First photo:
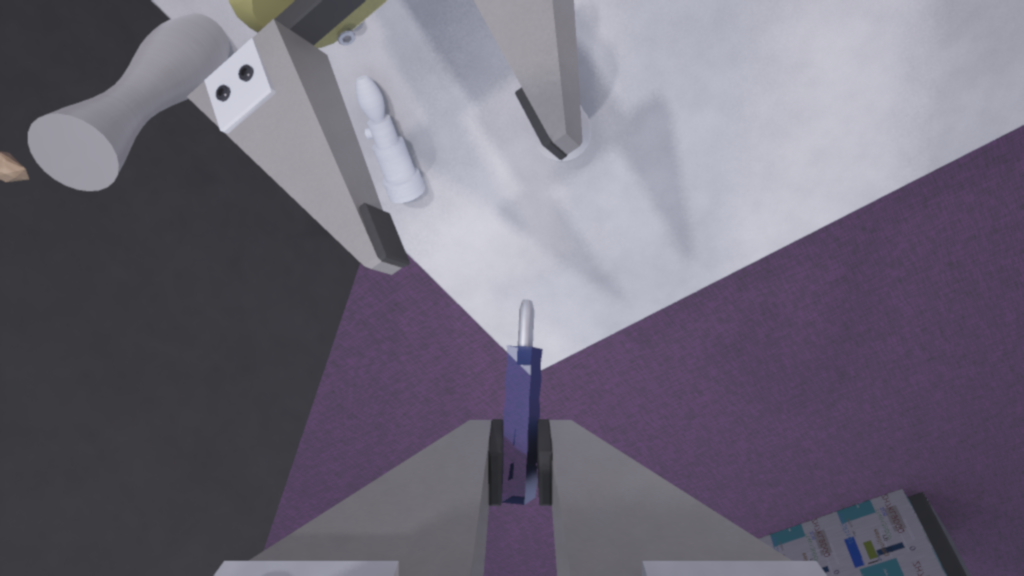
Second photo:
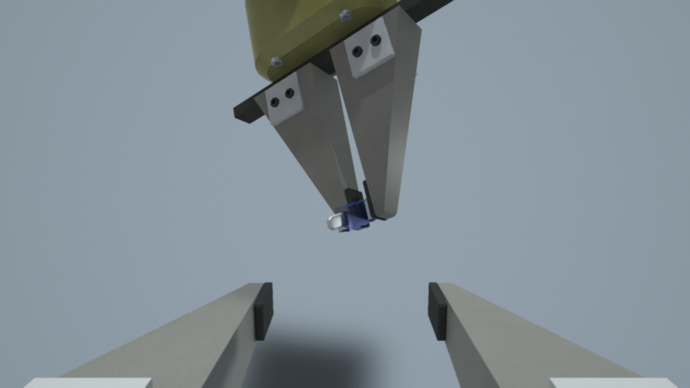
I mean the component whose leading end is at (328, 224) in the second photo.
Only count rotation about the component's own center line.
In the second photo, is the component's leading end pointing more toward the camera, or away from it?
Toward
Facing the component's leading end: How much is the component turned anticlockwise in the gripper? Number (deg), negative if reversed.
-15
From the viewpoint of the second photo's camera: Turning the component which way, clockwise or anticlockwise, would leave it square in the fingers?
Anticlockwise
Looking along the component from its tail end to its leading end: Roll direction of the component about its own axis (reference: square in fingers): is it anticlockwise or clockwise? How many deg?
Anticlockwise, 15 degrees
